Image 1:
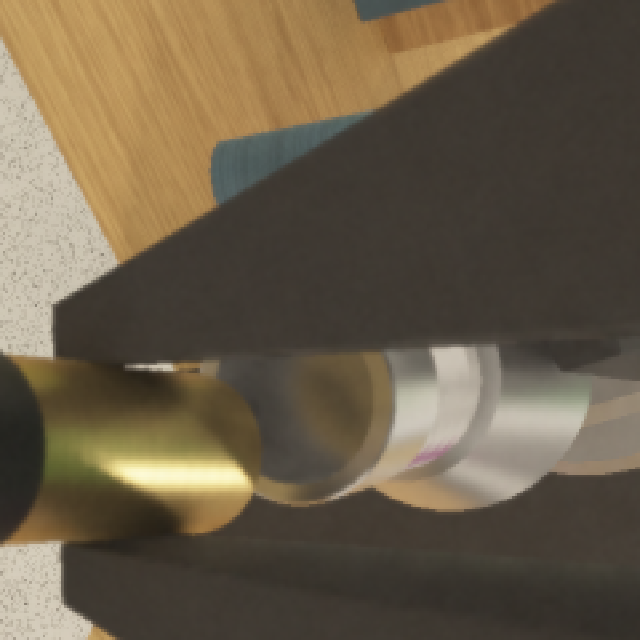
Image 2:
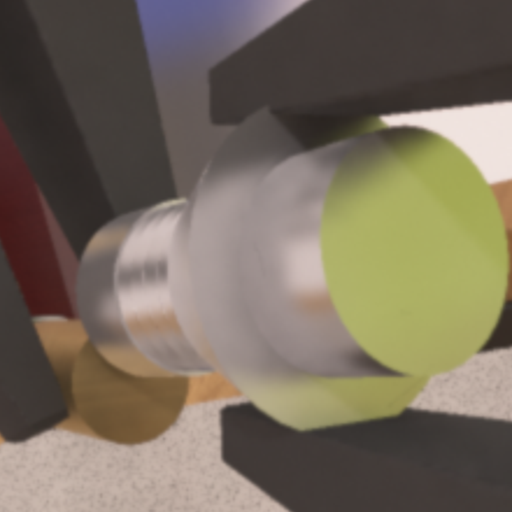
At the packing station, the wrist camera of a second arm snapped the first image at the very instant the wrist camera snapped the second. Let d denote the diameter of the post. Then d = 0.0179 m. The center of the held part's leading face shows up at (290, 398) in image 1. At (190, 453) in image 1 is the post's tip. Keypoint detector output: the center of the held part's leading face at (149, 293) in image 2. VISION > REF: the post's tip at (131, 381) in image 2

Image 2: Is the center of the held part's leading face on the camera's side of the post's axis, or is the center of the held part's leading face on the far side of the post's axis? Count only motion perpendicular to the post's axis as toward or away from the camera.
Far side

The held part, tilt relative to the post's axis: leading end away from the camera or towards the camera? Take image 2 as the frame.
Towards

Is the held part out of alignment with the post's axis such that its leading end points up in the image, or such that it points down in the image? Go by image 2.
Down

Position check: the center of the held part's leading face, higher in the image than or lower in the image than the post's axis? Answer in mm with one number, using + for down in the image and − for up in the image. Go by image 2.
-12.3

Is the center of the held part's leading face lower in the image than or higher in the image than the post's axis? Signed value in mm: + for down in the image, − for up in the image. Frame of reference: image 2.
-12.3
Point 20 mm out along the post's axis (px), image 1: (278, 455)
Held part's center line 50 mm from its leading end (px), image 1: (469, 362)
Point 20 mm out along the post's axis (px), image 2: (192, 388)
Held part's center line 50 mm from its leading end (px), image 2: (397, 253)
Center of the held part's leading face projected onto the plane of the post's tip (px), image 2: (142, 294)
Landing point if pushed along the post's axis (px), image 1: (279, 397)
